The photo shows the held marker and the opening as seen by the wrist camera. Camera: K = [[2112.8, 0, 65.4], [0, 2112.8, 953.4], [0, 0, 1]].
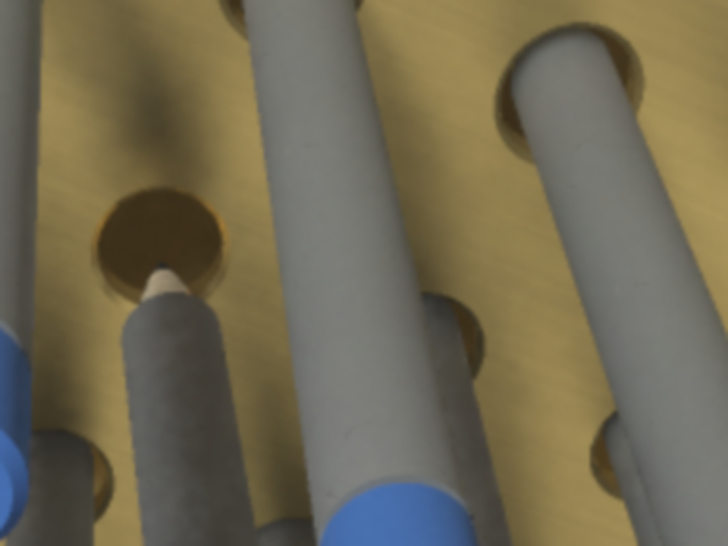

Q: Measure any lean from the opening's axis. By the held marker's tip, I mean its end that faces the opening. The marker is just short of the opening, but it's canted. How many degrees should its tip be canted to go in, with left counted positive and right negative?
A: -2°
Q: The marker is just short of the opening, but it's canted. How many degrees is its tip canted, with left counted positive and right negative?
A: +2°
